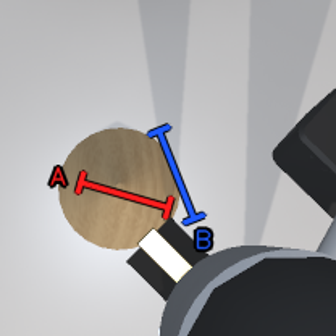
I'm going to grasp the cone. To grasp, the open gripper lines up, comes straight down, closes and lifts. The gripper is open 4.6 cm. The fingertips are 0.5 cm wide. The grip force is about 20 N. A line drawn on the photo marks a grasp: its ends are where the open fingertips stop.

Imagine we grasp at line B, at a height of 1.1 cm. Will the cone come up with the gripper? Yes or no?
No
